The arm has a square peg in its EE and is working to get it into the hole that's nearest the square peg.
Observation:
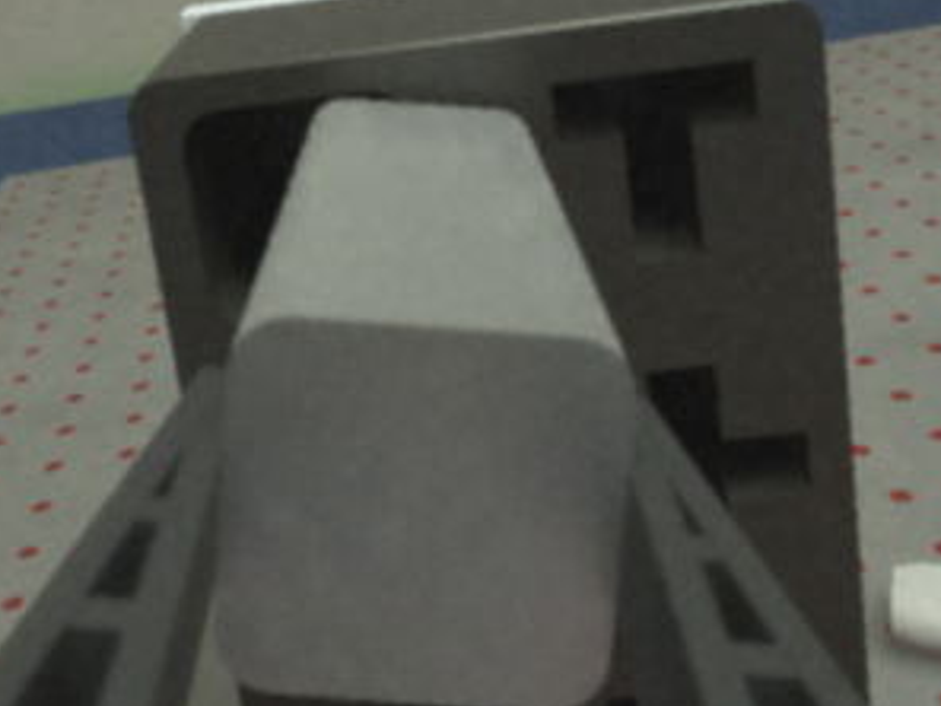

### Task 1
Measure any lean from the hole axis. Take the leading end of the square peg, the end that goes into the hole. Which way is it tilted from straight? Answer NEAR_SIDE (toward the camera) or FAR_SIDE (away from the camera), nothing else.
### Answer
FAR_SIDE
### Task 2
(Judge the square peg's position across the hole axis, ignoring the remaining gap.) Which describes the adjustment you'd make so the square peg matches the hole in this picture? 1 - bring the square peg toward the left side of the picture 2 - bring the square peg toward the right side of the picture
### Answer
1
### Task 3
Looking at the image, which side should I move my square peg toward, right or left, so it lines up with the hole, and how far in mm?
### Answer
Left, 19 mm
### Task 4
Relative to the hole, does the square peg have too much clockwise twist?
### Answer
Yes.
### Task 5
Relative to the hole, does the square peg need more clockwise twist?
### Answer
No.
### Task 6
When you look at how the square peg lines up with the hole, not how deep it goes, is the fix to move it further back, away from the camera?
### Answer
Yes
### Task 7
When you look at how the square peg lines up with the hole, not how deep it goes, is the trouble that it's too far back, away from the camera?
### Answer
No
